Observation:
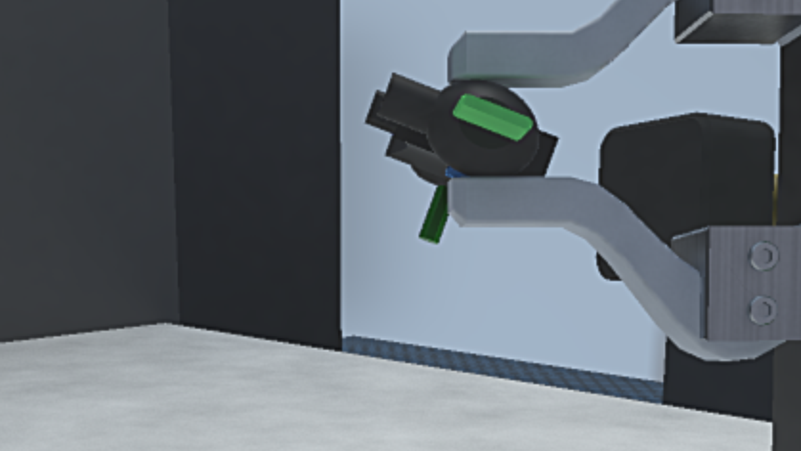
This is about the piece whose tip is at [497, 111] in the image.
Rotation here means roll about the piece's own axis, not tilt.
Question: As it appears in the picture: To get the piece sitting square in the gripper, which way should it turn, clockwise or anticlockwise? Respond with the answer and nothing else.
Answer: Anticlockwise
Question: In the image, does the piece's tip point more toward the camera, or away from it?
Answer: Toward
